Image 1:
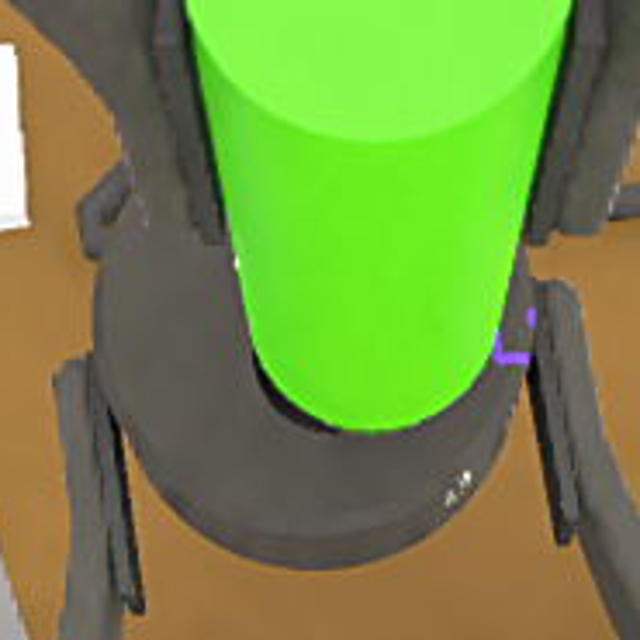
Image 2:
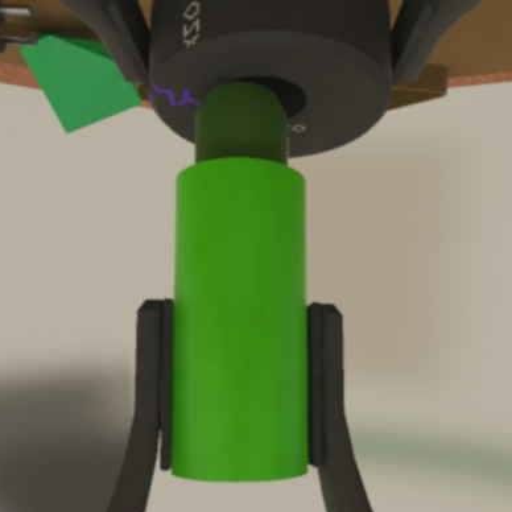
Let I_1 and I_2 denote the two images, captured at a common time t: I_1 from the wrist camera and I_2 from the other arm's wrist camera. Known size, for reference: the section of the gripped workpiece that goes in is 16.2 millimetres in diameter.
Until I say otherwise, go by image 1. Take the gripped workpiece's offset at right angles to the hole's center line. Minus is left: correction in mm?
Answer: -4 mm
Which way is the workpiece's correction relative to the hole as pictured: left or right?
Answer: Left
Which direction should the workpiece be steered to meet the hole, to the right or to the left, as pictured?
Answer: It should be steered to the left.
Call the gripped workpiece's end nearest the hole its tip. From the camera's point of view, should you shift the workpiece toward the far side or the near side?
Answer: The far side
